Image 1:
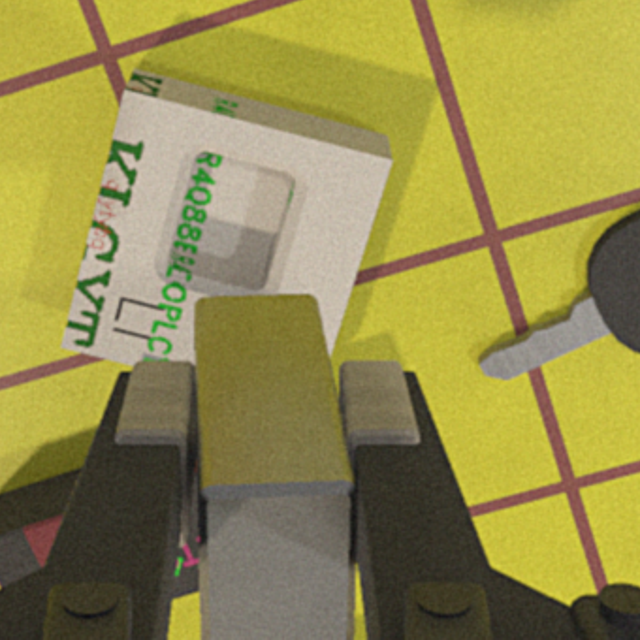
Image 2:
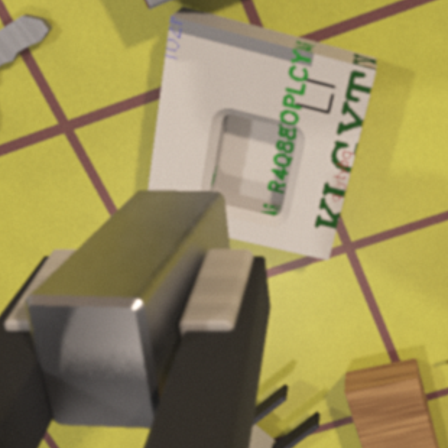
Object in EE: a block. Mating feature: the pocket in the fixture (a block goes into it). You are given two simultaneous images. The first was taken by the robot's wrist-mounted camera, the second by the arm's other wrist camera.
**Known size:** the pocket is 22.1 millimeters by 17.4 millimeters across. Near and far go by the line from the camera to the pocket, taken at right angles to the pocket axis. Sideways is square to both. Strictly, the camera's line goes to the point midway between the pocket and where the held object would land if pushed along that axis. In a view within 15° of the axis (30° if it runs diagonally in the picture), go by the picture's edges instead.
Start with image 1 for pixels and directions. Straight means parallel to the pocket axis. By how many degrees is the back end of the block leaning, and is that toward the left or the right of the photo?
5°, toward the right.
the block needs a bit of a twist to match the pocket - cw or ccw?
cw
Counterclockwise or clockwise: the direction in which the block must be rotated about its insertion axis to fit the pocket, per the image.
clockwise
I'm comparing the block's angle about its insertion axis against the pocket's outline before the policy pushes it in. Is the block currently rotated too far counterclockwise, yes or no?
Yes.
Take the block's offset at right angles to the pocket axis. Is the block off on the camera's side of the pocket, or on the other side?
the other side
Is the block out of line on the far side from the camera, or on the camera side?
On the far side from the camera, 0.7 mm.
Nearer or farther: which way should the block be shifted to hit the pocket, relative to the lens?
Nearer
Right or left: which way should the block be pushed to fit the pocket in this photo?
It should be pushed to the left.
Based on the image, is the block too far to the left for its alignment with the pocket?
No
